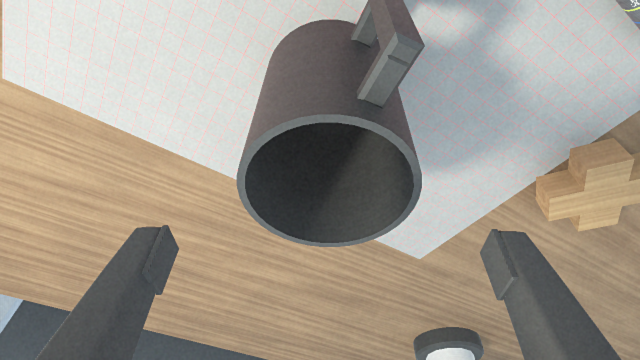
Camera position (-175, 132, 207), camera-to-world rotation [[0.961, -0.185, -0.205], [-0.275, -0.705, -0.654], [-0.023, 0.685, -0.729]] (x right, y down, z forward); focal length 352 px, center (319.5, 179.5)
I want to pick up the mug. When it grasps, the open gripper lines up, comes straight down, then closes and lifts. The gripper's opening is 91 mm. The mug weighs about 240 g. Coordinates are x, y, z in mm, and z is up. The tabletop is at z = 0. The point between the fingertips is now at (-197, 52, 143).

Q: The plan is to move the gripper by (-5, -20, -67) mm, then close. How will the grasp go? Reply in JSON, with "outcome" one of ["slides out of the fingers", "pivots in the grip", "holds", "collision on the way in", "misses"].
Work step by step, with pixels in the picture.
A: Open fingertips: (234, 149) and (426, 150)
Their height above the table: 76 mm
Way in: clear.
The fingers overlap it by 22 mm from their tips.
Width at the pads: 79 mm
Once gripped, the pads press on it head-on.
Weight: about 240 g
Center of mass: (333, 112), 2 mm horizontally from the middle of where it's gripped
The pads can hold that.
Answer: {"outcome": "holds"}
